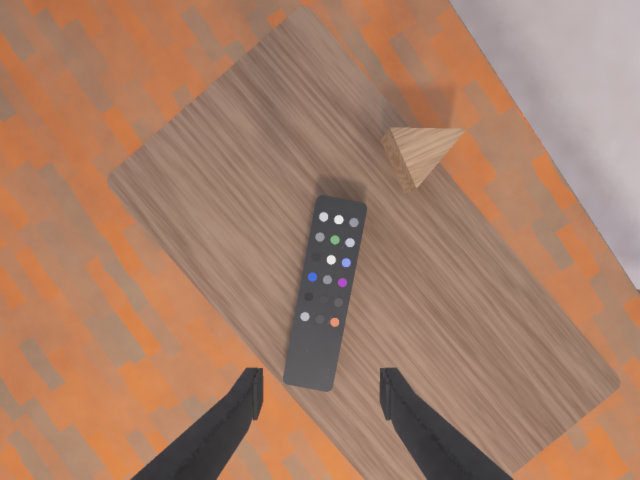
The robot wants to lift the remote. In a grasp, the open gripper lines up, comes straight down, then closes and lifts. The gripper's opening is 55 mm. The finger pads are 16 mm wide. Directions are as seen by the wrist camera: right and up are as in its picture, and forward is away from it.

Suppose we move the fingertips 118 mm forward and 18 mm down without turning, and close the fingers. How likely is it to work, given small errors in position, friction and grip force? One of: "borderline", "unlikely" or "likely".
borderline

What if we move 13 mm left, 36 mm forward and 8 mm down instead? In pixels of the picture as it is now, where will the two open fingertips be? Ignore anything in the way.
(252, 370) and (346, 370)

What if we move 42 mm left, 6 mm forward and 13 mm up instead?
(180, 353) and (292, 353)
